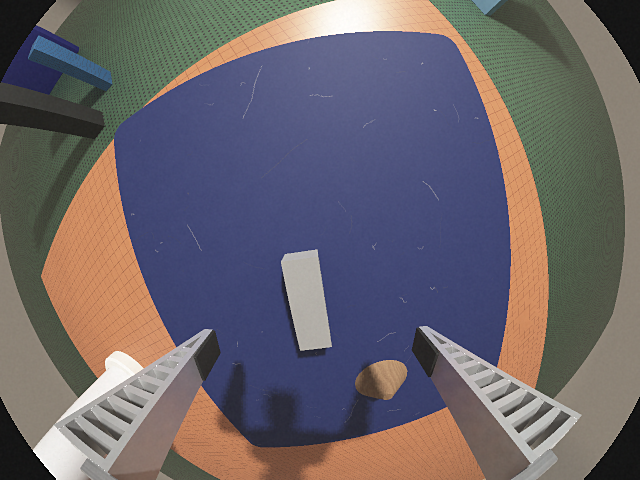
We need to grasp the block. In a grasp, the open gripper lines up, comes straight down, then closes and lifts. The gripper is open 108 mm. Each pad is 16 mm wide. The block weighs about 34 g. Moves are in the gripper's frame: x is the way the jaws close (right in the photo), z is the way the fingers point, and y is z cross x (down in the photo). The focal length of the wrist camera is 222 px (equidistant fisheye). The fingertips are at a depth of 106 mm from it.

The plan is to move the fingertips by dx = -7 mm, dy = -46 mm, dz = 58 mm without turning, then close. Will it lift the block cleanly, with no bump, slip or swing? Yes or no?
No

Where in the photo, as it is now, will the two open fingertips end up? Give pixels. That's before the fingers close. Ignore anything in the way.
(230, 241) and (379, 239)

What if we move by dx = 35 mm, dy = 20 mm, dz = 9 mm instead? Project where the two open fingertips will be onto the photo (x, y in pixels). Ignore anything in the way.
(284, 363) and (448, 347)

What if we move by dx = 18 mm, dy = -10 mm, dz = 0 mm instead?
(245, 329) and (444, 319)

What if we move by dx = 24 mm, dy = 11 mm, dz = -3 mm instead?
(261, 364) and (446, 350)

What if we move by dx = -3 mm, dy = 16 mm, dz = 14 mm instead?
(226, 348) and (396, 347)

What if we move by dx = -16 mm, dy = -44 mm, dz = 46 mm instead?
(213, 247) and (371, 246)

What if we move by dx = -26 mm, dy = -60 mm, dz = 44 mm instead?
(199, 224) and (358, 221)

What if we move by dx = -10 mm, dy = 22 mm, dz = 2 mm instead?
(212, 366) and (389, 368)
